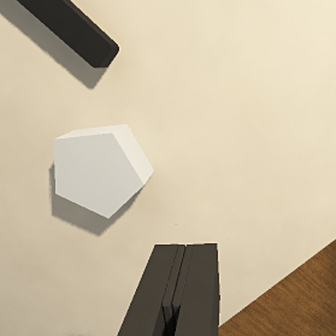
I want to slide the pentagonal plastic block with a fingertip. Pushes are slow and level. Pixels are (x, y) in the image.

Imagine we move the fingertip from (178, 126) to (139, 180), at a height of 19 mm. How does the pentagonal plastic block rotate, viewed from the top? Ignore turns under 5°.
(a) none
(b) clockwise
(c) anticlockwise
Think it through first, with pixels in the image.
In the image, it goes mostly down.
The center of mass is at (103, 168).
The push's line passes right of the center of mass.
Pushing down, right of the center of mass, turns it clockwise.
Answer: b
